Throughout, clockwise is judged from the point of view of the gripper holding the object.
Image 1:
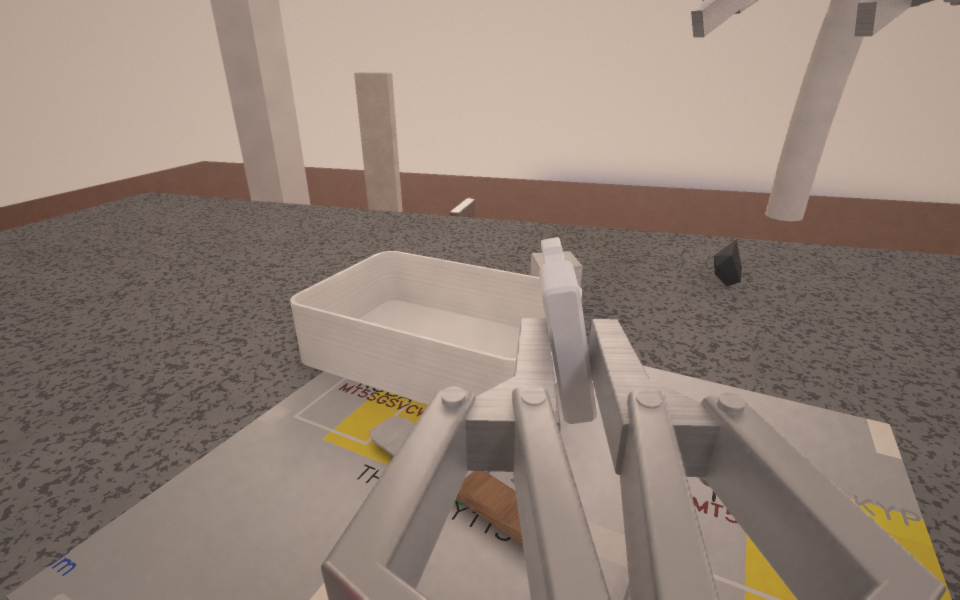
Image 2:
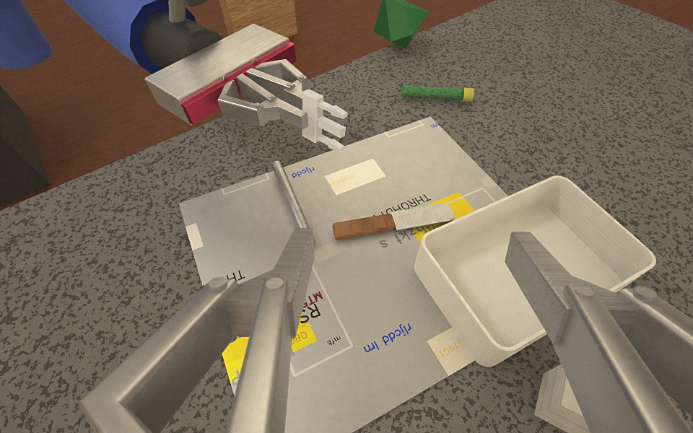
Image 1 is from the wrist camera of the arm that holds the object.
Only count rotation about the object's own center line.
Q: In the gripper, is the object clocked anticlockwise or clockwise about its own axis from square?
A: Anticlockwise
